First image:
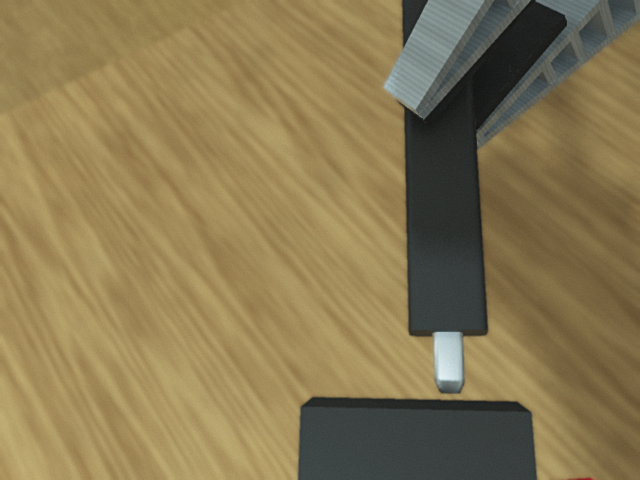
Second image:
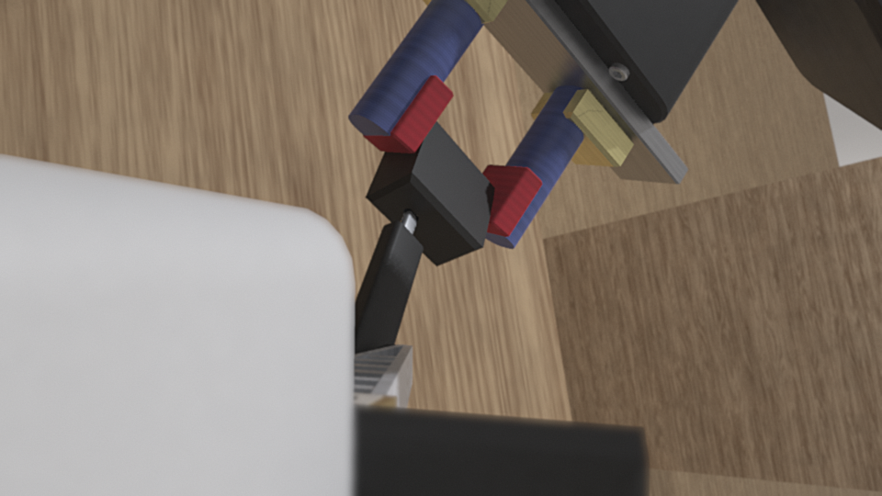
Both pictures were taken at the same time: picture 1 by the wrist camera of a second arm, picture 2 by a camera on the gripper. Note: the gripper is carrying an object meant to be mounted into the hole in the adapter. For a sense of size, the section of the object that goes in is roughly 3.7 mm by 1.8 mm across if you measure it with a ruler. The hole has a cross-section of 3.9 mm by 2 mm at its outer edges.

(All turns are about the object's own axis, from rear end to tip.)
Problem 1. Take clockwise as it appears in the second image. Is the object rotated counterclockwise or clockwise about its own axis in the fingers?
counterclockwise
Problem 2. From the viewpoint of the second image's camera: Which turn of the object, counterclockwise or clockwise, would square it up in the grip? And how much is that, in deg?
clockwise, 23 deg
